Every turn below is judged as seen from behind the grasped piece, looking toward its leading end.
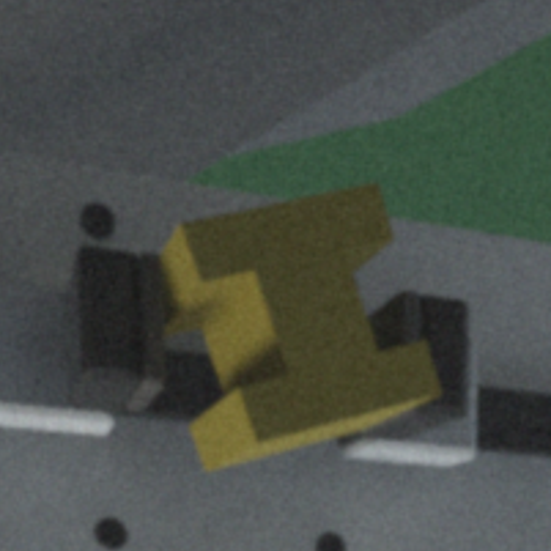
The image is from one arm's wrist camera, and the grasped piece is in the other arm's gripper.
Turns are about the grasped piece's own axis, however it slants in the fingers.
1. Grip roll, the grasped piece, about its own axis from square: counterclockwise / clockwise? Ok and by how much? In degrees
Clockwise, 20°
